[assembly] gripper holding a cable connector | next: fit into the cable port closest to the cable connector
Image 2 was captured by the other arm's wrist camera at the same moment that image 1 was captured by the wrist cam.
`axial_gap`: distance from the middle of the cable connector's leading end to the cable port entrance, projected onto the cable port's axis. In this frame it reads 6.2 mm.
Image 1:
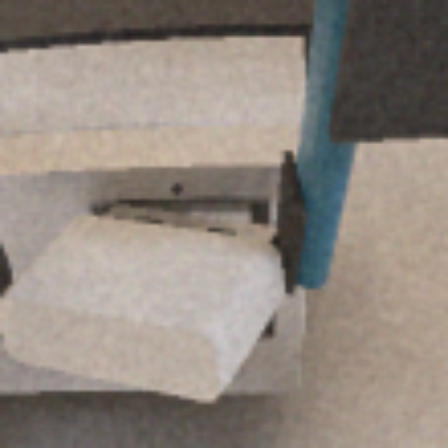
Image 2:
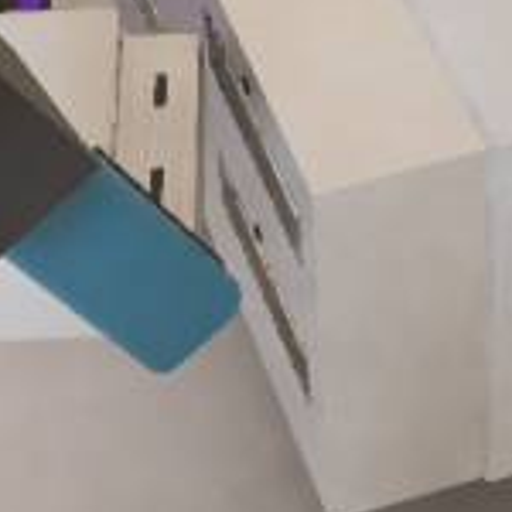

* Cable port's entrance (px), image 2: (251, 132)
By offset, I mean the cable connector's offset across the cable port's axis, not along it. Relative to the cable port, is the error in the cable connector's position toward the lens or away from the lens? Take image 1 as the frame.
Toward the lens
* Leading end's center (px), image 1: (195, 232)
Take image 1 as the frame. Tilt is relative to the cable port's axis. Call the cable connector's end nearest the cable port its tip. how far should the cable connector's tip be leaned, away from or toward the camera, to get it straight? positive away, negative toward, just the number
+5°
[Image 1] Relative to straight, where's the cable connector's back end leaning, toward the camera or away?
It's leaning away from the camera.
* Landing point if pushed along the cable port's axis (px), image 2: (260, 145)
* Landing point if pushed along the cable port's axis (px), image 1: (199, 215)
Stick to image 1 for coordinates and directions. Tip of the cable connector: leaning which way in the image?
Right
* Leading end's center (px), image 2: (202, 161)
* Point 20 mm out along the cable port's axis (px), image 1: (166, 282)
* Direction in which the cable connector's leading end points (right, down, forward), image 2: [1.00, -0.04, -0.04]
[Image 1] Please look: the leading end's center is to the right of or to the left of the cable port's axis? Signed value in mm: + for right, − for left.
+3.0
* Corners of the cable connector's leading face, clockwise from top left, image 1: (113, 203), (280, 227), (281, 264), (118, 239)
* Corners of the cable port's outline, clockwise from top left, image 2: (205, 9), (297, 210), (301, 265), (210, 63)
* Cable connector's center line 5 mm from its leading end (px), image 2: (152, 163)
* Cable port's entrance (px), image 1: (180, 221)
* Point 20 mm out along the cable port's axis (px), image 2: (62, 181)
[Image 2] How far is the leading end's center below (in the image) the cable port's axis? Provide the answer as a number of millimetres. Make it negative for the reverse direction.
+1.6
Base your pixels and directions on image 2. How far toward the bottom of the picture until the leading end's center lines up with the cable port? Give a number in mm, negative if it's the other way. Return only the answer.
-1.6
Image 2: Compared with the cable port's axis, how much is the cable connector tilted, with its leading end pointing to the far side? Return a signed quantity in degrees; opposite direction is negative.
-12
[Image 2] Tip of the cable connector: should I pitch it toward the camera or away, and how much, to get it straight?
Away, 12°
